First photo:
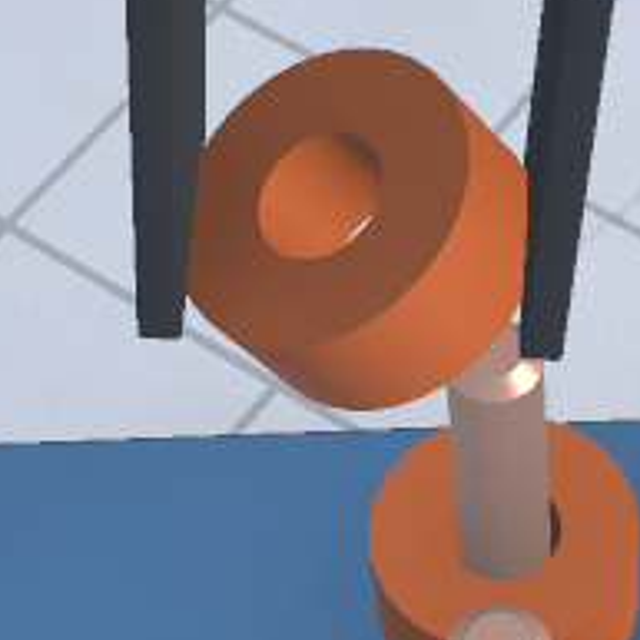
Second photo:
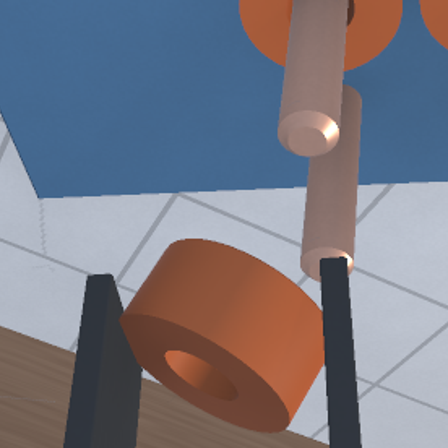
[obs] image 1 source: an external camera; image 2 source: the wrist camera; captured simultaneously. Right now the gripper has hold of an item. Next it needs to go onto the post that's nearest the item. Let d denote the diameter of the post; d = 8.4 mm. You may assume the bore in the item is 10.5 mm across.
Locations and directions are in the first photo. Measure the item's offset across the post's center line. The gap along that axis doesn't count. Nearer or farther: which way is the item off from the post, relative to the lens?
Nearer
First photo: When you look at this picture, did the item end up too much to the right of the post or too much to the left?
left
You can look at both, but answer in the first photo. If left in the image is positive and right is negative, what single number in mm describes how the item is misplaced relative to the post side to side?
+7.2 mm
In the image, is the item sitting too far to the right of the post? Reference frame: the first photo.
No
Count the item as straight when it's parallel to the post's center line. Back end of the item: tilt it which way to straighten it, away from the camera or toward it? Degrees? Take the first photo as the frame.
Away from the camera, 5°
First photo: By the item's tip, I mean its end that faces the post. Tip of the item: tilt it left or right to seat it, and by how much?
Left by 25°
